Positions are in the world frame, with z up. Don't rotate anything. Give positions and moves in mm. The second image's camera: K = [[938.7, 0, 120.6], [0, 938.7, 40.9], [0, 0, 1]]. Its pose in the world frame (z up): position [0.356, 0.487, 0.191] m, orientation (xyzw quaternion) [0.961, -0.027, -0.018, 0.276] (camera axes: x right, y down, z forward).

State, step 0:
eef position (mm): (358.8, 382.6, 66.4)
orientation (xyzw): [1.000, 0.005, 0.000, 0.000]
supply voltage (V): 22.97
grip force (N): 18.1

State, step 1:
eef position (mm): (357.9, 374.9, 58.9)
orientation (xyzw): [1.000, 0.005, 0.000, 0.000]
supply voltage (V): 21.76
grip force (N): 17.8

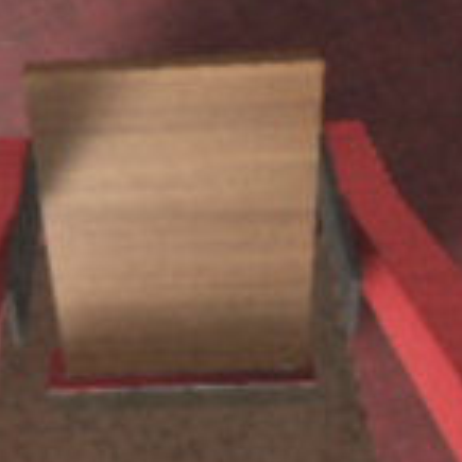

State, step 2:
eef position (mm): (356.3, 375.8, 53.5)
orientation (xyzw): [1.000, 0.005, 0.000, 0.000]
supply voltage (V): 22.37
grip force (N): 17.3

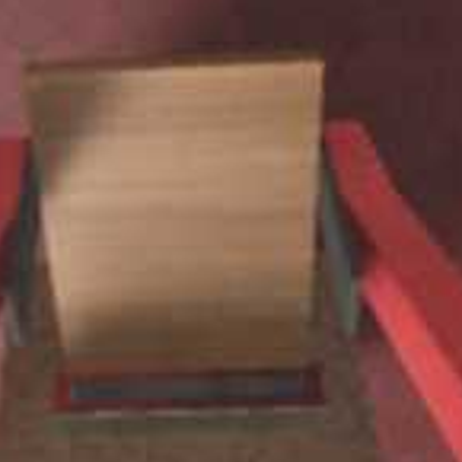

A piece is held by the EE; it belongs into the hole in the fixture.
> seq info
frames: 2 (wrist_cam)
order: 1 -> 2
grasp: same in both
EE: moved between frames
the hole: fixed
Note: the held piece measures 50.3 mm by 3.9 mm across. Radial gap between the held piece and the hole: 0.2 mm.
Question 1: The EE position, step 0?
(358.8, 382.6, 66.4)

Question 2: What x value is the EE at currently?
356.3 mm

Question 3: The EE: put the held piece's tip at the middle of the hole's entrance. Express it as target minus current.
(0.1, -7.9, -0.1)

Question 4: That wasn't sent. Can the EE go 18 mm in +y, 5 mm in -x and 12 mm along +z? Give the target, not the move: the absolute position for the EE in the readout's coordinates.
(351.3, 393.8, 65.5)
